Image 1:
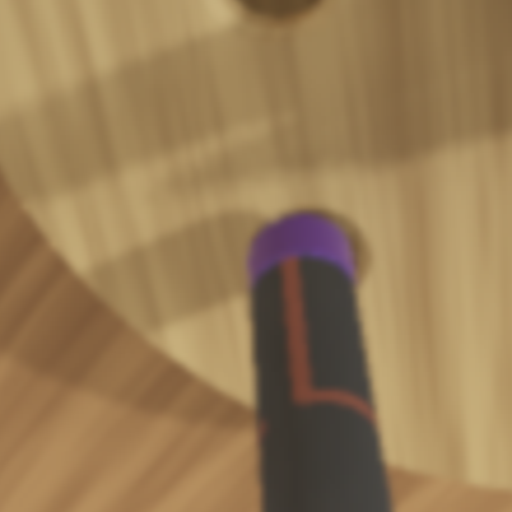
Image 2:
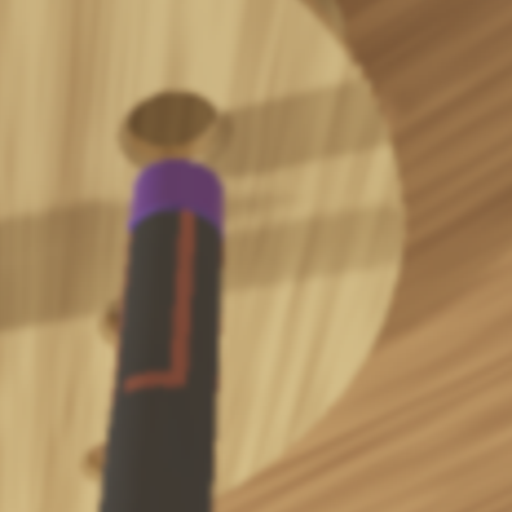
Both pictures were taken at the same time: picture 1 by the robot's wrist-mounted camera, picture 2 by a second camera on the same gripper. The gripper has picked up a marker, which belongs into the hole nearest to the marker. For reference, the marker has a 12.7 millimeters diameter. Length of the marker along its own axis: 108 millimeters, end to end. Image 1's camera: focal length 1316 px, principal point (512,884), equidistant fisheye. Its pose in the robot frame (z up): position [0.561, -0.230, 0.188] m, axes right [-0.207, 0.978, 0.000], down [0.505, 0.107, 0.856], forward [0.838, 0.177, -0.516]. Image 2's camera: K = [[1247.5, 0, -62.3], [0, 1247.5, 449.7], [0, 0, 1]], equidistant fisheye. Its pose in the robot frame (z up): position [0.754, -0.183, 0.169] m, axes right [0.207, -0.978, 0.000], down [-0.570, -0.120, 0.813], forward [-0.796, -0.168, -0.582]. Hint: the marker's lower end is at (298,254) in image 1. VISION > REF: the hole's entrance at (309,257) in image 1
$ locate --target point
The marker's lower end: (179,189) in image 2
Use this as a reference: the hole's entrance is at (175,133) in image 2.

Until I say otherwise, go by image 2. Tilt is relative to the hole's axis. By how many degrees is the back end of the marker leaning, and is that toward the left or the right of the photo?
9°, toward the left.
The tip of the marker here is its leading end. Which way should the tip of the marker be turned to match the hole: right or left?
Left
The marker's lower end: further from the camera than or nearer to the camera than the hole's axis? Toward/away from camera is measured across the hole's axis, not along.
Further
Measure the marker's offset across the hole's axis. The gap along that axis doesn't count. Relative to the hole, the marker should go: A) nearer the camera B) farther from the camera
A
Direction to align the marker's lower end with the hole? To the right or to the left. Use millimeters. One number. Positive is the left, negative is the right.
-1.1
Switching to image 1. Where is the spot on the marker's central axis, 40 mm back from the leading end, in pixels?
(320,452)
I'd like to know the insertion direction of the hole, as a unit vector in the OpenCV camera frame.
[0.00, -0.86, 0.52]
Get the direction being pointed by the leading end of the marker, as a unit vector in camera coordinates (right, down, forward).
[-0.17, -0.84, 0.51]
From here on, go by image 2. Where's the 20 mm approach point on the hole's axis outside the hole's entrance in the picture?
(196,236)
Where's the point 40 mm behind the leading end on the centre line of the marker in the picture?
(163,422)
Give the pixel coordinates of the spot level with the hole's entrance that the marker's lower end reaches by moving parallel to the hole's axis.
(172,158)
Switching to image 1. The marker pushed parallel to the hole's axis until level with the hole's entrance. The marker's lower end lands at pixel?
(304,228)
